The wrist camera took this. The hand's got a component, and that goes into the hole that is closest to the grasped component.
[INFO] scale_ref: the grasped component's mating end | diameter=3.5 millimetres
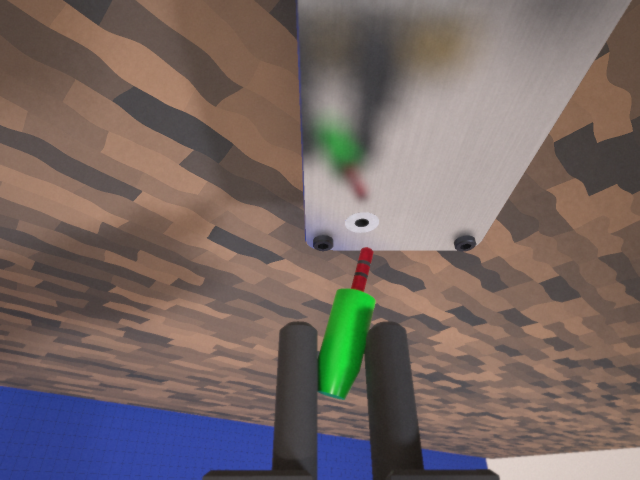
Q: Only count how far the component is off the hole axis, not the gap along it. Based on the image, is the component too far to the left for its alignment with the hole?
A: No

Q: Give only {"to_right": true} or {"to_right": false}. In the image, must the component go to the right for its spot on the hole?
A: {"to_right": false}

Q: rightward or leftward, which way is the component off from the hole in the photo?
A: rightward

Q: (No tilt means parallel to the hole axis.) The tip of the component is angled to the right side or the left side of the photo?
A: It is angled to the right side.

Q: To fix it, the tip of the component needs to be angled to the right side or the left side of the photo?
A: It needs to be angled to the left side.

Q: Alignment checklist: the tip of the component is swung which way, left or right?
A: right

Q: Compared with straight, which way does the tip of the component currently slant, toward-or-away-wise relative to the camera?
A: Toward the camera
